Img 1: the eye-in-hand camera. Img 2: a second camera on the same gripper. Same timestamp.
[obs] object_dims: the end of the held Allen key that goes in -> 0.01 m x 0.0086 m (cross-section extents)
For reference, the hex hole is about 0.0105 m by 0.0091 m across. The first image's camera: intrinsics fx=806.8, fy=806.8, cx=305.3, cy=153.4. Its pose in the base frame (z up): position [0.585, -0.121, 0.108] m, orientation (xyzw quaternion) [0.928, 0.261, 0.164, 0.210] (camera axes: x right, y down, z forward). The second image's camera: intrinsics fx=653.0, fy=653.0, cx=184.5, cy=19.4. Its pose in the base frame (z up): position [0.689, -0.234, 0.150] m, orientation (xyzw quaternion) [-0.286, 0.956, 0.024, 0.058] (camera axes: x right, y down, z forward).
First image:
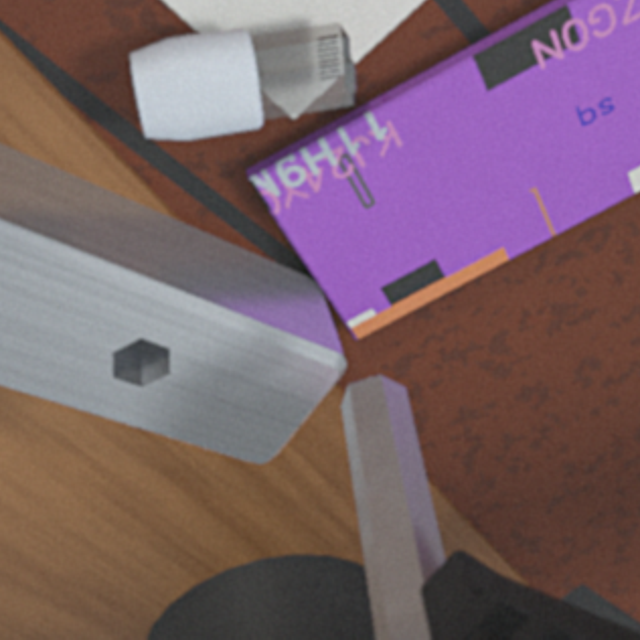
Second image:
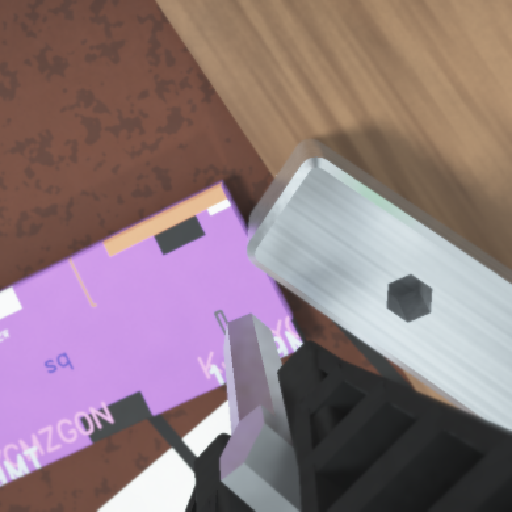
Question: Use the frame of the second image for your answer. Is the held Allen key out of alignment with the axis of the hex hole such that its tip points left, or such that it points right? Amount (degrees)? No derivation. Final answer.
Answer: 7 degrees left

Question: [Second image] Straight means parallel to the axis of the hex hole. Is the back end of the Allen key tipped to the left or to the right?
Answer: right

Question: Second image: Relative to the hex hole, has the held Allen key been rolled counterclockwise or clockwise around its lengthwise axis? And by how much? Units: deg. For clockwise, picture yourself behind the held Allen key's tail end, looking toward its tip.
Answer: 5 degrees clockwise

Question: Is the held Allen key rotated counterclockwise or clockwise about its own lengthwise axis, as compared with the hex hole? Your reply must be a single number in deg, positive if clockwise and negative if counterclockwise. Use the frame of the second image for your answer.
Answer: 5

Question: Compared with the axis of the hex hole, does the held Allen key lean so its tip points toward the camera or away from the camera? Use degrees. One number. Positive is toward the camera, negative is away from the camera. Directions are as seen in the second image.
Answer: -6
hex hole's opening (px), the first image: (141, 363)
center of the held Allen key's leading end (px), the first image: (372, 393)
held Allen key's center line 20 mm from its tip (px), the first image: (397, 522)
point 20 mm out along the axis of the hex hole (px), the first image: (144, 464)
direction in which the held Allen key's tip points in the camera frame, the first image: [-0.09, -0.59, 0.80]
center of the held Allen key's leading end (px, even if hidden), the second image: (247, 338)
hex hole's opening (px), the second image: (409, 298)
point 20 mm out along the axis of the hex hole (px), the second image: (433, 346)
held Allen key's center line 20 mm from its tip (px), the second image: (255, 383)
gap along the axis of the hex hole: 15.5 mm
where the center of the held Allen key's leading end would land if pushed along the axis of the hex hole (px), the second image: (249, 302)
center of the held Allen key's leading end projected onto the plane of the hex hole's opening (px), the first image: (347, 324)
